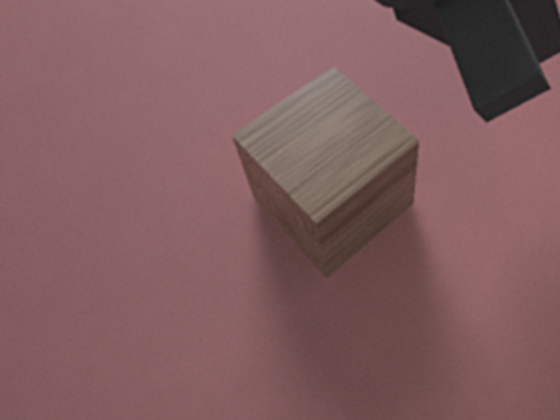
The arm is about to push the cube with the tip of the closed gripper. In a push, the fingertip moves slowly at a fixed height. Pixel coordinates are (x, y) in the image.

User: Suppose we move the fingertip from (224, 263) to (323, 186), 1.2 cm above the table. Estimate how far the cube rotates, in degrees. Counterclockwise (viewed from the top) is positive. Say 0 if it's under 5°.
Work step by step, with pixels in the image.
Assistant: In the image, it goes mostly right.
The center of mass is at (329, 172). Projected to the push's height, it's at (330, 180).
The push's line passes through the center of mass.
Pushing right, through the center of mass, slides it with almost no turn.
Answer: 0
